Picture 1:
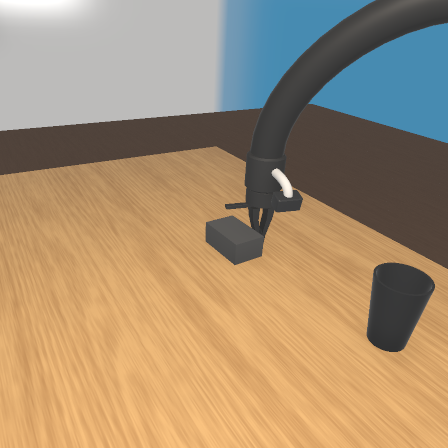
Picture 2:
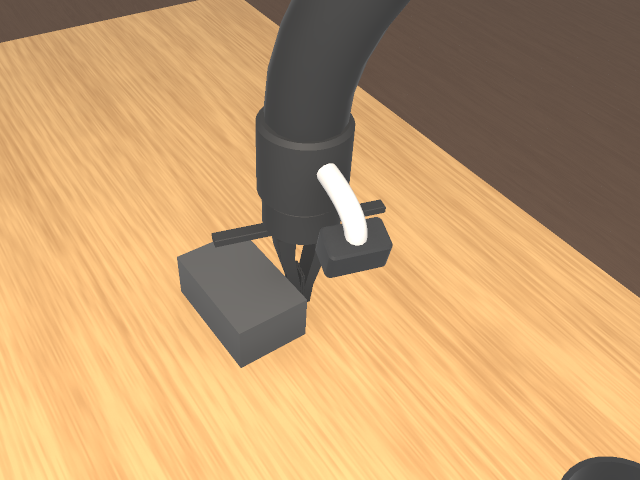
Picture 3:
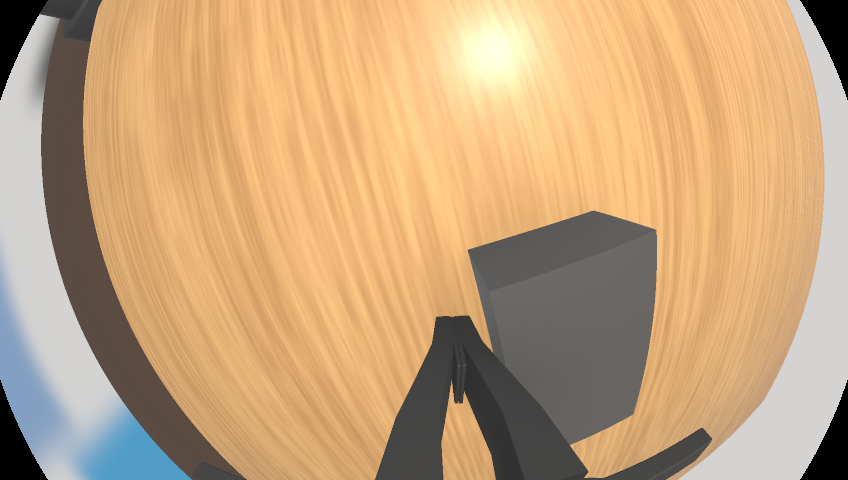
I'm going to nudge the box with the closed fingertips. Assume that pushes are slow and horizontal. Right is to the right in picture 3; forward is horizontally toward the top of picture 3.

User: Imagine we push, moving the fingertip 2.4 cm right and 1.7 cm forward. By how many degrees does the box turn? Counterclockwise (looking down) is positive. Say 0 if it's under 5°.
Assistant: -25
